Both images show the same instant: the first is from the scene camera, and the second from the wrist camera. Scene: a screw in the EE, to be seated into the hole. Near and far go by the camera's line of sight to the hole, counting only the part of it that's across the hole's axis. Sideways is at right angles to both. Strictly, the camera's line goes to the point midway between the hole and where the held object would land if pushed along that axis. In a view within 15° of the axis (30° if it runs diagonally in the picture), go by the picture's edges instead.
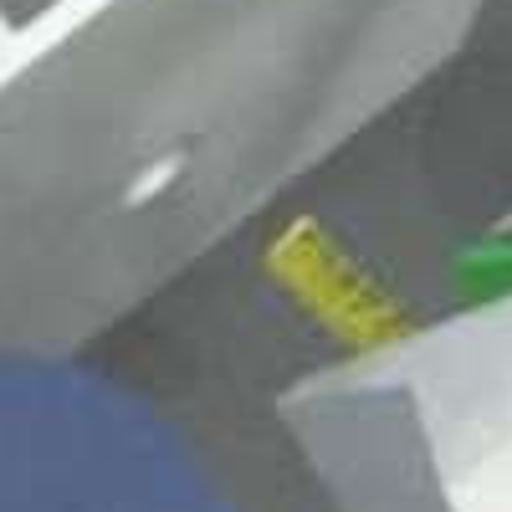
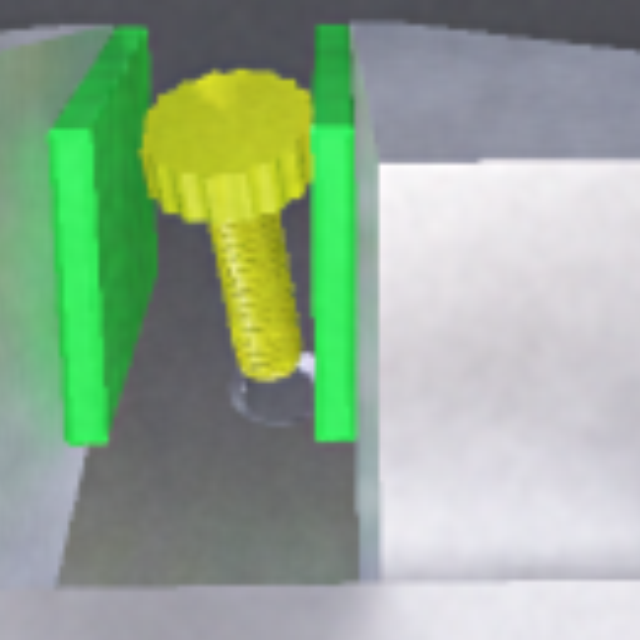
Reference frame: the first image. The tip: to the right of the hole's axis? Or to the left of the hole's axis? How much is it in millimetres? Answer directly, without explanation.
2.5 mm right

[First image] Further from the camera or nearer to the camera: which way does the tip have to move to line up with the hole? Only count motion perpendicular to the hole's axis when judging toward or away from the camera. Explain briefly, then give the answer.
The first image: tip at [283, 240], hole at [161, 167]
The second image: tip at [270, 358], hole at [278, 385]
Let g be the gap along the axis, d the offset away from the first image's camera, and s the offset to the right in the first image
s ≈ 2.5 mm
In the first image it looks 9.2 mm out along the axis: 0.98 g + 0.22 d = 9.2
In the second image it looks 2.0 mm out along the axis: 0.61 g + 0.74 d - 0.28 s = 2.0
Solving: g = 10.5 mm, d = -5.0 mm
Final answer: further

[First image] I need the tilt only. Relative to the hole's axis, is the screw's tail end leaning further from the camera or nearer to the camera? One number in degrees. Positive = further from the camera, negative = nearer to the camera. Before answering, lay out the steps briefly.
If it were straight, the screw would be seen about 78° from end-on
It's seen about 88° from end-on
Its tail end leans 88 - 78 = 10° further from the camera, so its tip points nearer to the camera
Final answer: 10

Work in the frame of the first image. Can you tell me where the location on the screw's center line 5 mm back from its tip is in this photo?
[337, 291]

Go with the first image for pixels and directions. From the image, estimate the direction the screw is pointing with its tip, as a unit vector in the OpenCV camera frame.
[-0.71, -0.70, 0.10]

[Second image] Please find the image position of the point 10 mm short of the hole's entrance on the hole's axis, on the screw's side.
[274, 304]

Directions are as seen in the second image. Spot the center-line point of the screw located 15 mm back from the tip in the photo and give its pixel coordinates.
[240, 198]

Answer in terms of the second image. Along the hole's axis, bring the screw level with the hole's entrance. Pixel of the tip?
[275, 443]

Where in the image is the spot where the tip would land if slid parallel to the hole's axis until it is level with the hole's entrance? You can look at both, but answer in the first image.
[176, 130]
